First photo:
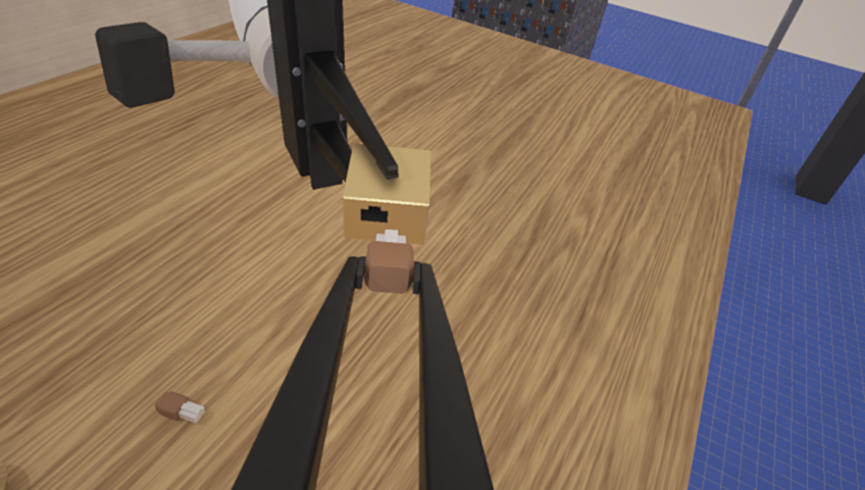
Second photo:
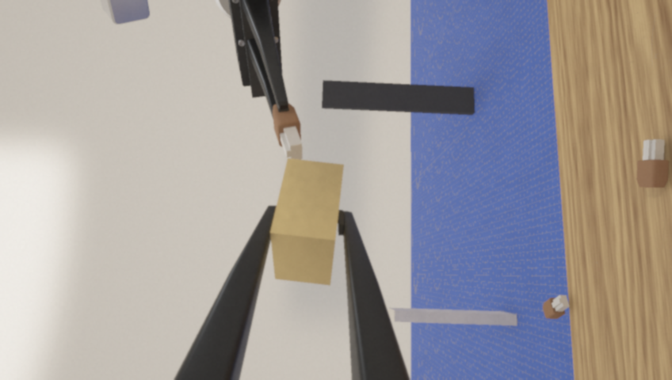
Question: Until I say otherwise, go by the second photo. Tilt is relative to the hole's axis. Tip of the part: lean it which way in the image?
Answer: Left
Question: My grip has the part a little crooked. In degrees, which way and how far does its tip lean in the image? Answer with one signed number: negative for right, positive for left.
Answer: -22°
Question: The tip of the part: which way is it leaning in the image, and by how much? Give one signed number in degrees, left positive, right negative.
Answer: -22°
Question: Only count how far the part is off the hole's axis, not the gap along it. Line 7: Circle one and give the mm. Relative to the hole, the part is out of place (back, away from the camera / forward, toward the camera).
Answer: Back, away from the camera, 9.9 mm
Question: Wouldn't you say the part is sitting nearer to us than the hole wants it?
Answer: No
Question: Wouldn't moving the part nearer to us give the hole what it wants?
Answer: Yes
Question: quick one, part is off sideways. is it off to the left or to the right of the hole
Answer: to the left
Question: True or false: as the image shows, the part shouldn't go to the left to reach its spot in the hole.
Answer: True
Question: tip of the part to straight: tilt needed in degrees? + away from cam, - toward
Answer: +5°
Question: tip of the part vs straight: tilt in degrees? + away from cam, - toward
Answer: -5°
